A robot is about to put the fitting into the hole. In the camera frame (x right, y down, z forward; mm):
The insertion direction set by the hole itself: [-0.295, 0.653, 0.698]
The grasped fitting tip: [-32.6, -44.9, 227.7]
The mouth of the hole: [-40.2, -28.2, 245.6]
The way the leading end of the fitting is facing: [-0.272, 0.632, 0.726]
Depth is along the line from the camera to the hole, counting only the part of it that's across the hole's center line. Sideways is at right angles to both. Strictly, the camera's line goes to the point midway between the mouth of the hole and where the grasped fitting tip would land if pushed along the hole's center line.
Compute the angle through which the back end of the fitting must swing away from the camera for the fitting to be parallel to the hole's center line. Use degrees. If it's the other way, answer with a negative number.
2
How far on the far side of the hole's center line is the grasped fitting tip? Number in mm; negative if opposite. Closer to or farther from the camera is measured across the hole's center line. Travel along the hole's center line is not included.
0
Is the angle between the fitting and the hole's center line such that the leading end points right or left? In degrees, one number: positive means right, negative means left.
1
